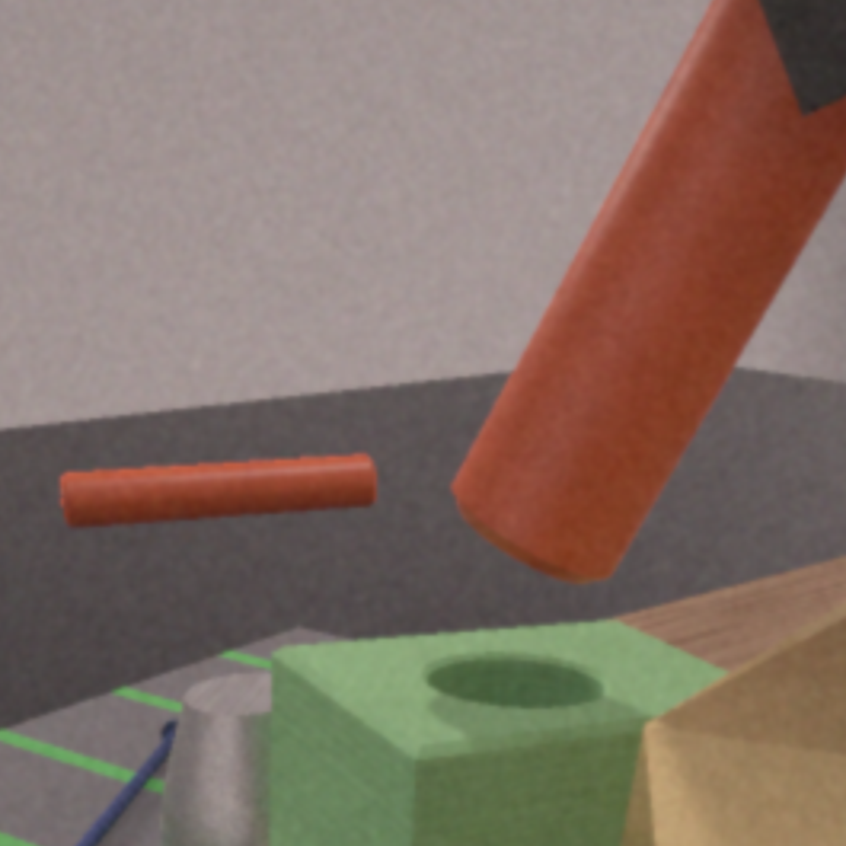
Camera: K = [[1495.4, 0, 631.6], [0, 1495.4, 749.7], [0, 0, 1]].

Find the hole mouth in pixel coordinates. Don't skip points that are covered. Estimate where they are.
[516, 678]
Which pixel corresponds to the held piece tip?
[525, 543]
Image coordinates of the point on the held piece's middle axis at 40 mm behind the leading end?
[770, 107]
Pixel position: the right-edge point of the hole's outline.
[605, 684]
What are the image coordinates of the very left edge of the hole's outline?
[427, 672]
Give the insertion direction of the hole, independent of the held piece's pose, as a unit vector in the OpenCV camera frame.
[-0.09, 0.94, 0.33]
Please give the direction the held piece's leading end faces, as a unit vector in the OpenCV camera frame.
[-0.50, 0.81, 0.32]
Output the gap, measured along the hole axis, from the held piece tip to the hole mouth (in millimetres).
12.2 mm
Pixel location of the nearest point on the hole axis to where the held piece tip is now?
[525, 543]
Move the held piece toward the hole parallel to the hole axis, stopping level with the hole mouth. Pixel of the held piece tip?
[516, 678]
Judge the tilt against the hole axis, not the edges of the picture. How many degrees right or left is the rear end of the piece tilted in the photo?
25° right.
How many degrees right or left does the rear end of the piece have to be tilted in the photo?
25° left.
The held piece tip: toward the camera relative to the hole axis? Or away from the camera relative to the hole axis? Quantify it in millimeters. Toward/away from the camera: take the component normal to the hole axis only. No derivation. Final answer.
away, 0.1 mm
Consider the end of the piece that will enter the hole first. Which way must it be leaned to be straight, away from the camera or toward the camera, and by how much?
Toward the camera, 4°
